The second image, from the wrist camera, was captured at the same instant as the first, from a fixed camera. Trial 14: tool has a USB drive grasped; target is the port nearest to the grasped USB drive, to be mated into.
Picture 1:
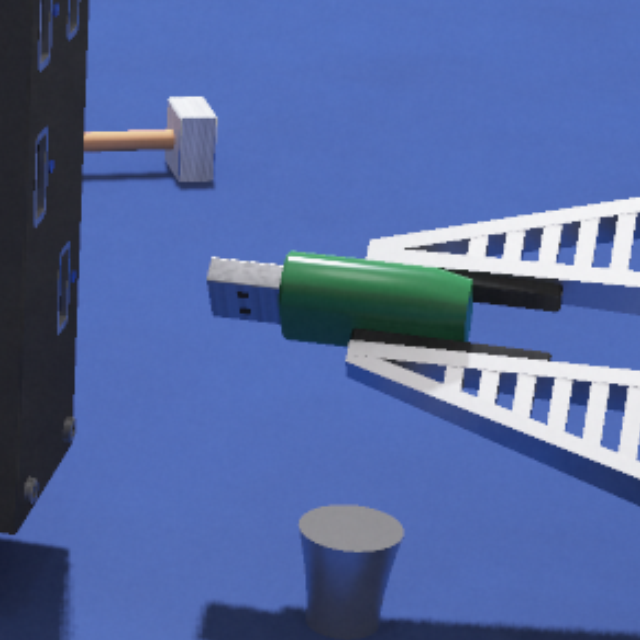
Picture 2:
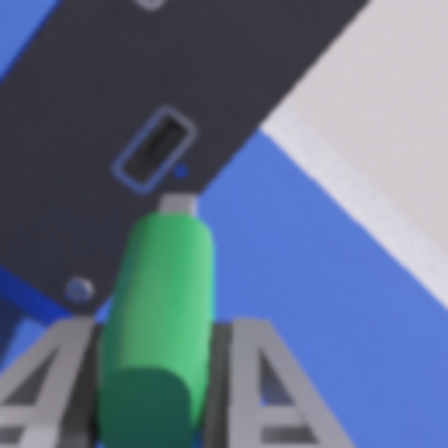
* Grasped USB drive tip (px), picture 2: (179, 235)
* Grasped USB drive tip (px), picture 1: (211, 286)
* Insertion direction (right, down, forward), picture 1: [-0.95, -0.14, 0.29]
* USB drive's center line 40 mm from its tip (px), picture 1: (462, 316)
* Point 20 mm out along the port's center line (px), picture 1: (184, 302)
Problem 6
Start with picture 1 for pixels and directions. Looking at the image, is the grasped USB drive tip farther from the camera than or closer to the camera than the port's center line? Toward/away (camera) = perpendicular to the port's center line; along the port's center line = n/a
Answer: Farther
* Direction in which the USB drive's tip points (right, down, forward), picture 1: [-0.95, -0.14, 0.29]
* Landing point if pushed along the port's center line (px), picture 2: (189, 173)
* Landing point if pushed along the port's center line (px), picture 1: (74, 270)
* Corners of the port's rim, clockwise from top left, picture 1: (68, 246), (66, 317), (58, 329), (61, 257)
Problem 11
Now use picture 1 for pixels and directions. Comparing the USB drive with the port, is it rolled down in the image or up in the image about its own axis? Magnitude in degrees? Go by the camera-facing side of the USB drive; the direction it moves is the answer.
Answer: Down, 39 deg
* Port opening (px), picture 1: (63, 287)
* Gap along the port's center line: 23 mm
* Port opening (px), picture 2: (154, 150)
